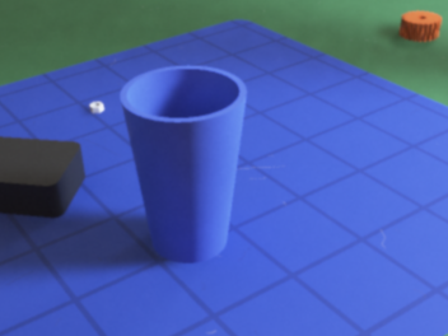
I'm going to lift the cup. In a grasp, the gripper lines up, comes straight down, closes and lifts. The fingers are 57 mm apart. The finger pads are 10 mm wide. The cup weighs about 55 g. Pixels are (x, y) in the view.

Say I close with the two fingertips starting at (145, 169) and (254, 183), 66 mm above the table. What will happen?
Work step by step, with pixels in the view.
Way in: a finger hits the cup at (139, 116).
Answer: A finger hits the cup on the way in.
